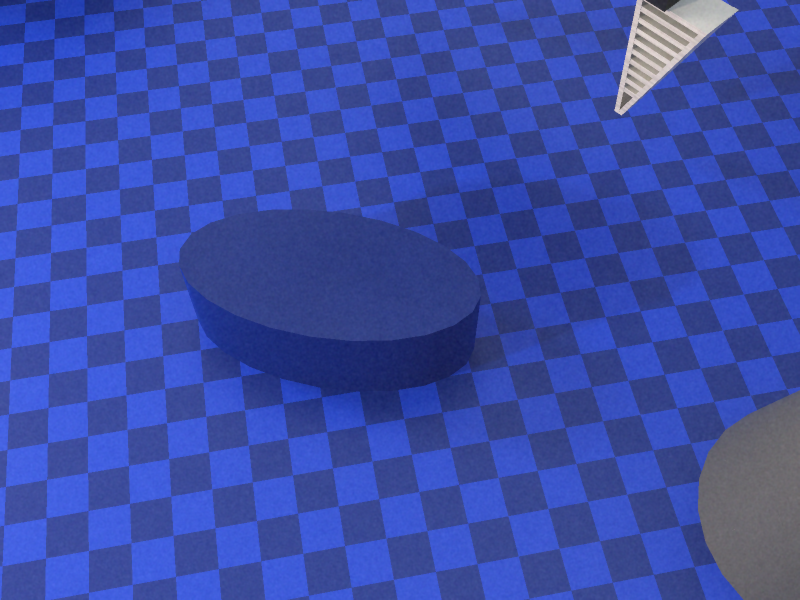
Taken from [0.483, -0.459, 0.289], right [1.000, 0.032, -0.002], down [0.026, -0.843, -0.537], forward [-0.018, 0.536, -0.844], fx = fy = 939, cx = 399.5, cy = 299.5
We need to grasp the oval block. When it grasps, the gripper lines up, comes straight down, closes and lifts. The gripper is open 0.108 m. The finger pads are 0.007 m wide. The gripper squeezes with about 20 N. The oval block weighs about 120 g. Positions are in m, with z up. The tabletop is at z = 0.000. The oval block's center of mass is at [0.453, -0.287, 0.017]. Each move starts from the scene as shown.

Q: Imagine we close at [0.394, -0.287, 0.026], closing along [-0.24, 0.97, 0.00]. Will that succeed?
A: No

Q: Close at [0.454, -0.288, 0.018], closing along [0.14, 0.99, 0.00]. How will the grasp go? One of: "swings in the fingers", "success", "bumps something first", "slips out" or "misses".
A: success

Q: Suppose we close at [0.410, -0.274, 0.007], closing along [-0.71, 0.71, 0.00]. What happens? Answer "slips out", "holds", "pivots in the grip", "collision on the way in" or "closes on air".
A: collision on the way in

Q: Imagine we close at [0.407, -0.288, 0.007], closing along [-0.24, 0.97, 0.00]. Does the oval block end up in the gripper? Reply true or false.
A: false

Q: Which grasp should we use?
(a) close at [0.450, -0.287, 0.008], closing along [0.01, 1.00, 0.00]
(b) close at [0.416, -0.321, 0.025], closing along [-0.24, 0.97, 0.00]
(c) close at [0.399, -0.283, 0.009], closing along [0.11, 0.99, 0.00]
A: (a)

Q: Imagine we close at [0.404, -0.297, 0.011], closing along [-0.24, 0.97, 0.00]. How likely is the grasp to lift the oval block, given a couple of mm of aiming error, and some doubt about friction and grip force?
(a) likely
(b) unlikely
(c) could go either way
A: b

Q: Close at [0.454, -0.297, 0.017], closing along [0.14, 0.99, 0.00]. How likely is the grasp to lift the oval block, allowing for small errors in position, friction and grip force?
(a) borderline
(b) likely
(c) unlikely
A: b
